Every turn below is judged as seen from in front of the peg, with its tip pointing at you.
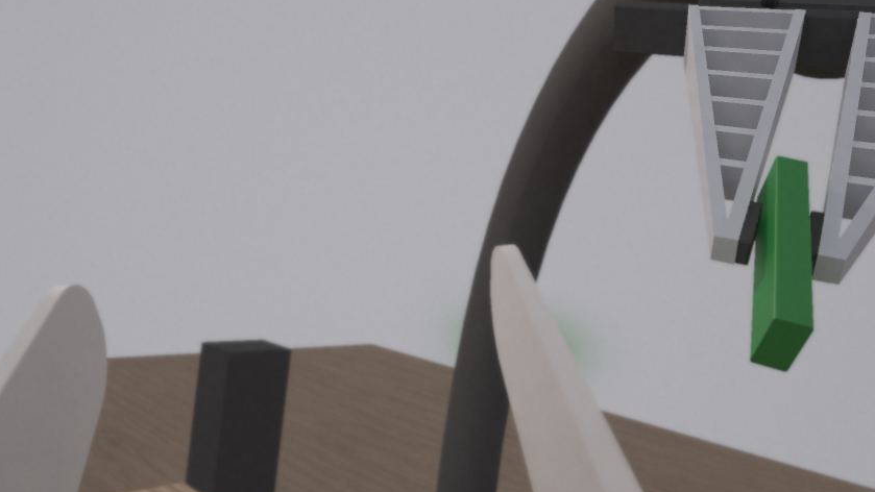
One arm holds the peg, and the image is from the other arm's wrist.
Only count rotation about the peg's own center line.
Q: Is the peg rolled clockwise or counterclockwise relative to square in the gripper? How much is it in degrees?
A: 11.4° clockwise
